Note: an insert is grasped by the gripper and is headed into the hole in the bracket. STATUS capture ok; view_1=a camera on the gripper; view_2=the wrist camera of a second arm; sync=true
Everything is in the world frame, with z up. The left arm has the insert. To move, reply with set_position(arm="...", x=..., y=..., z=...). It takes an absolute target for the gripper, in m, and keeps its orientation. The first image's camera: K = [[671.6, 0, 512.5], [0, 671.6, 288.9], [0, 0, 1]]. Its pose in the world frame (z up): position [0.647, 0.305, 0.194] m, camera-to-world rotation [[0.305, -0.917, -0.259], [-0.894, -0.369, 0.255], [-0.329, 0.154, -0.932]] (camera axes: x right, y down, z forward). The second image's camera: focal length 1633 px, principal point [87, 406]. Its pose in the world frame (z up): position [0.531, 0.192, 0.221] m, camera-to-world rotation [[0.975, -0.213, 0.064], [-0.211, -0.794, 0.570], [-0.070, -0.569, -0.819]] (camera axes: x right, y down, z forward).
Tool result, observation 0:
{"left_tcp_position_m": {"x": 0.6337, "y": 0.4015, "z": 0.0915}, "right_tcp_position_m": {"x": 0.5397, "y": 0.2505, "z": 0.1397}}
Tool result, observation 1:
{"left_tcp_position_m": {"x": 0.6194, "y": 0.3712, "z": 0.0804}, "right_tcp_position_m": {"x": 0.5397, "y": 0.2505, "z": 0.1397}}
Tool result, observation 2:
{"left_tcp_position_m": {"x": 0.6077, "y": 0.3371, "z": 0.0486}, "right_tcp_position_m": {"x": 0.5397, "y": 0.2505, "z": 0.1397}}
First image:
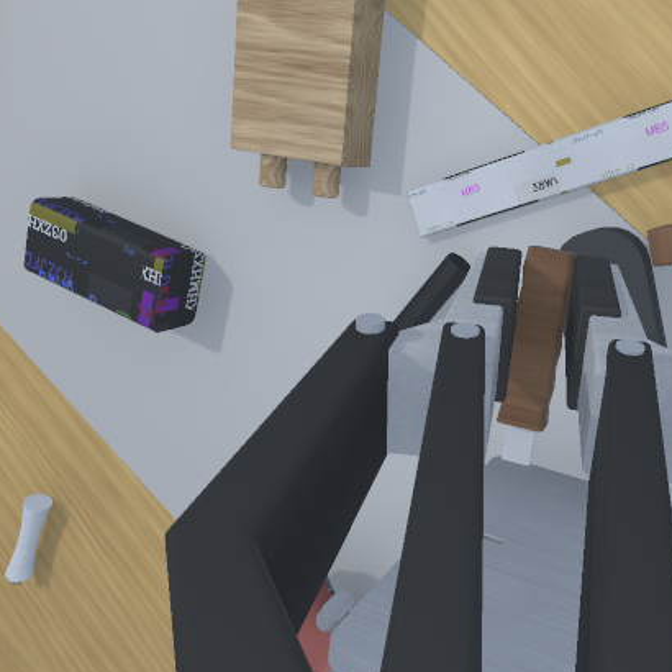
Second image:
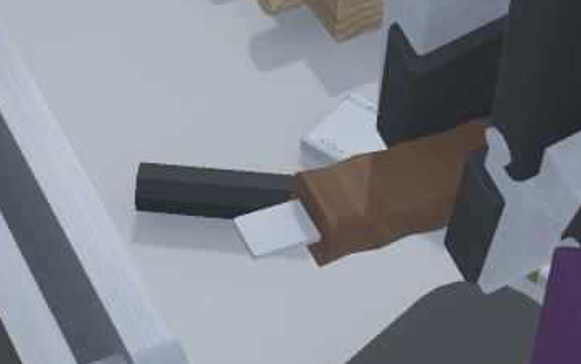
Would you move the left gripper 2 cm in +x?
set_position(arm="left", x=0.6277, y=0.3371, z=0.0486)
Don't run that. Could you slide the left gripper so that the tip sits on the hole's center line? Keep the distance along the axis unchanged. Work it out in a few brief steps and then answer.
Now at {"x": 0.6077, "y": 0.3371, "z": 0.0486}
Move by {"x": -0.0010, "y": 0.0055, "z": -0.0082}
x: 0.6077 - 0.0010 = 0.6067
y: 0.3371 + 0.0055 = 0.3426
z: 0.0486 - 0.0082 = 0.0404
Answer: set_position(arm="left", x=0.6067, y=0.3426, z=0.0404)
